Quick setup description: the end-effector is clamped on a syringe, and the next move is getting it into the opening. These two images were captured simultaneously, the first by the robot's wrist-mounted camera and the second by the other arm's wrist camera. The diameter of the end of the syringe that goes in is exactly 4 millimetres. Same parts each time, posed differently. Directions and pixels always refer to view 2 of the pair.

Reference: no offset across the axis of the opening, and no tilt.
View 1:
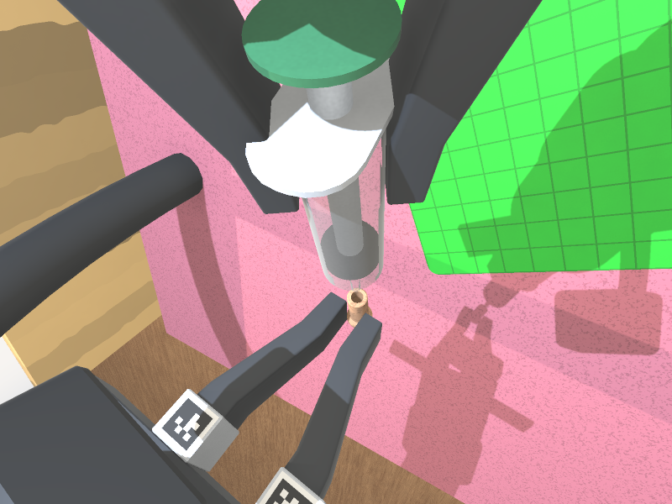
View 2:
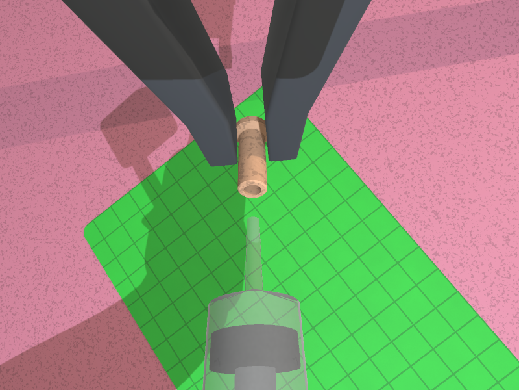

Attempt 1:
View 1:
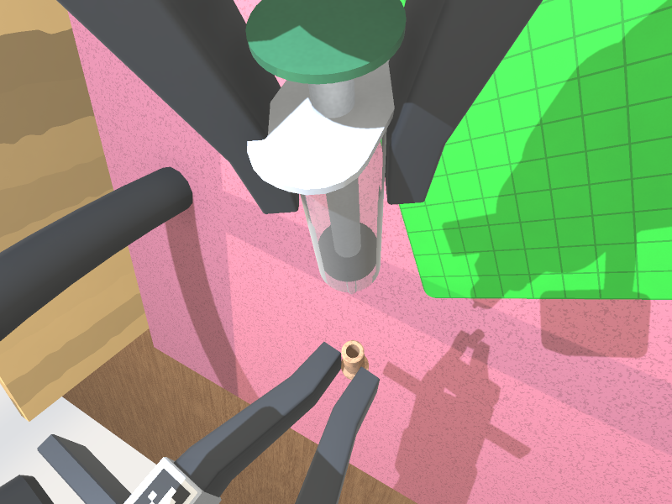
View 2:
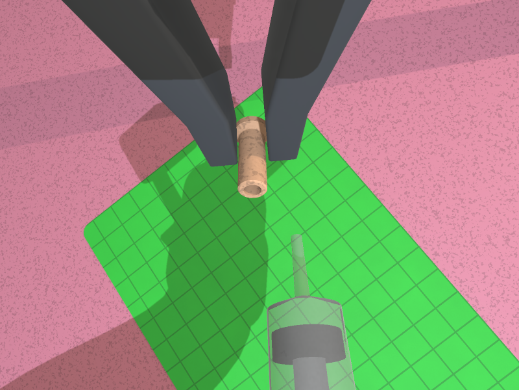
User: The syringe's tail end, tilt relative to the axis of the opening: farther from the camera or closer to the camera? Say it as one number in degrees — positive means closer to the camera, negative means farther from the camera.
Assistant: 0.0
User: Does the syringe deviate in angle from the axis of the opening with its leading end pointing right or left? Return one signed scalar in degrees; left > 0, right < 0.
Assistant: 0.0
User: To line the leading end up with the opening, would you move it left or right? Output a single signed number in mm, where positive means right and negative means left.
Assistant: -11.5

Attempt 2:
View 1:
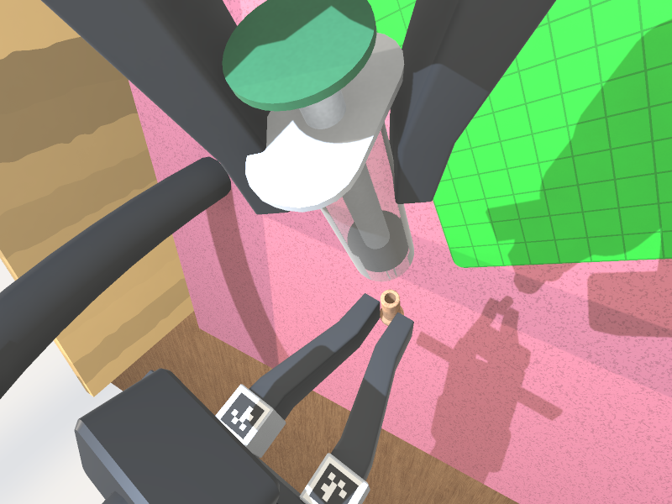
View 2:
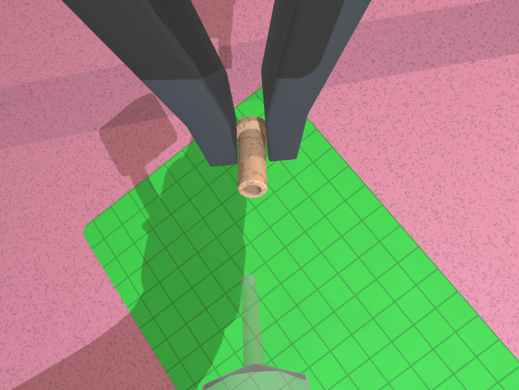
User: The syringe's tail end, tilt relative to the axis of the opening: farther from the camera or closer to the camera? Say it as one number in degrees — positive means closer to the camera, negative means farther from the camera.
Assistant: 5.8
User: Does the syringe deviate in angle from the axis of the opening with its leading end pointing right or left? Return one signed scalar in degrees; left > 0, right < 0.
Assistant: 3.3
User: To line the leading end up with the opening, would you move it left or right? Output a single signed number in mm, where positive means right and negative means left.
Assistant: 1.2

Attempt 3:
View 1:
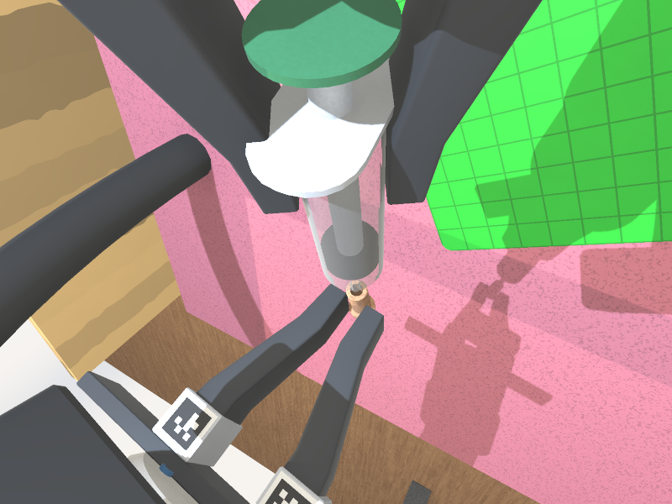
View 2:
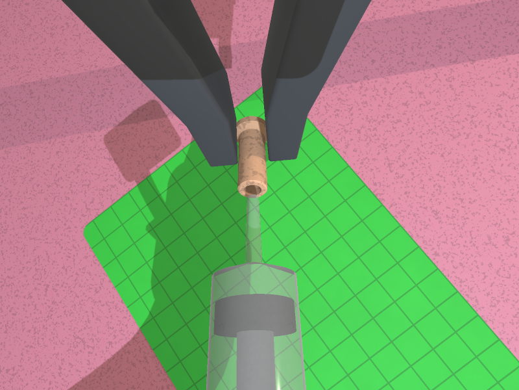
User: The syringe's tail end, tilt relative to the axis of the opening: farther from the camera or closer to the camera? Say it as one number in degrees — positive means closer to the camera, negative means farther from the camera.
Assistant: -5.1
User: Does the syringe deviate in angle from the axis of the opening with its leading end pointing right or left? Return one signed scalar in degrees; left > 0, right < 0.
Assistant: 0.2
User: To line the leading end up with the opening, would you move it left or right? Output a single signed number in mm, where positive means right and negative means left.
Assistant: 0.0
